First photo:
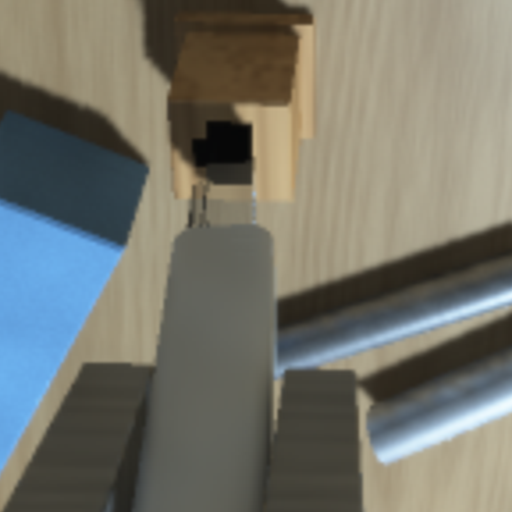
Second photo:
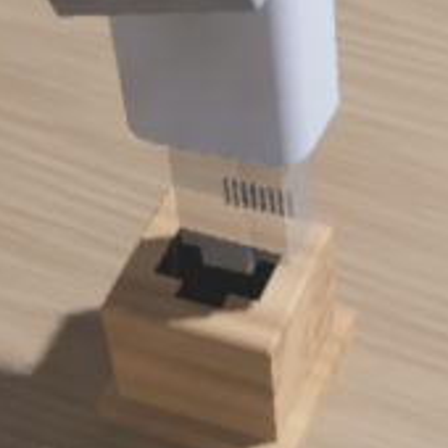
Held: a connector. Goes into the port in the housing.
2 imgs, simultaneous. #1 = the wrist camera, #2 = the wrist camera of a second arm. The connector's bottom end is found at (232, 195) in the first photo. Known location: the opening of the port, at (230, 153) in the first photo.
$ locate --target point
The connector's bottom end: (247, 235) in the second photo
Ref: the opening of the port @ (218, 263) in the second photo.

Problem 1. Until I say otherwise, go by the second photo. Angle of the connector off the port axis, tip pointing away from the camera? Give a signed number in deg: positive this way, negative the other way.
-7
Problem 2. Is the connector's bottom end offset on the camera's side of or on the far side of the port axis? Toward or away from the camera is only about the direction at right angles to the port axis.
Camera's side
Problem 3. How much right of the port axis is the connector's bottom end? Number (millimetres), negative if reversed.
3.3
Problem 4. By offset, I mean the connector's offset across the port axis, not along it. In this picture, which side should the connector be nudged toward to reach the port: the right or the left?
It should be nudged toward the left.
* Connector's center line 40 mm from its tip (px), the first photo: (209, 466)
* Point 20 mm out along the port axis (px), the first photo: (206, 267)
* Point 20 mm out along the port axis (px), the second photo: (202, 123)
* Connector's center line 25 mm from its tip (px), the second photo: (223, 25)
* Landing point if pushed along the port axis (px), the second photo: (250, 265)
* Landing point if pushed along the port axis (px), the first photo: (237, 170)
